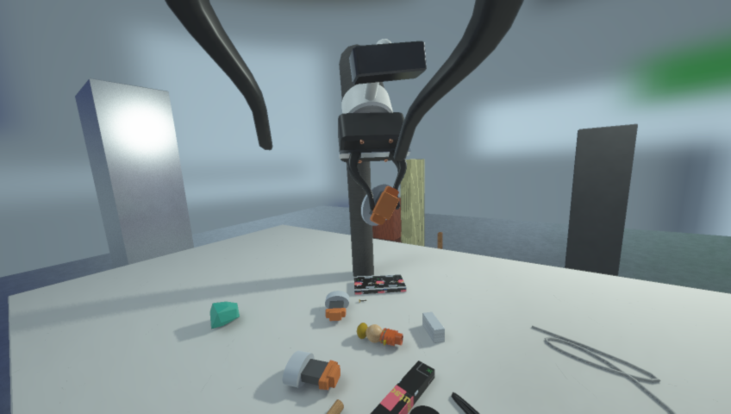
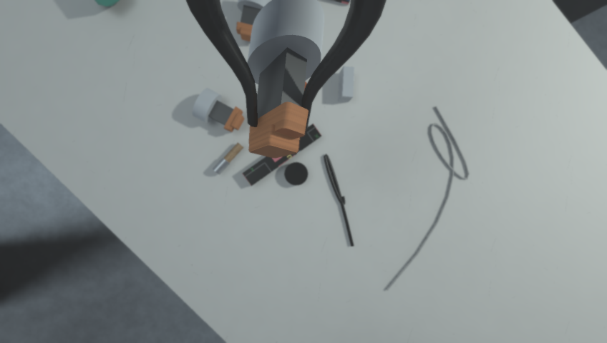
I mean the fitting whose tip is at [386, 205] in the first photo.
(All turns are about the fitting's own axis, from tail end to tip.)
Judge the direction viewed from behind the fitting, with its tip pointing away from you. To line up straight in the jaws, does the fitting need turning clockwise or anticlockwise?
clockwise

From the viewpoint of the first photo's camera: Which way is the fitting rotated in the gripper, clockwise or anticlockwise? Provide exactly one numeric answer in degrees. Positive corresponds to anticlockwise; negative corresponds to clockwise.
-30
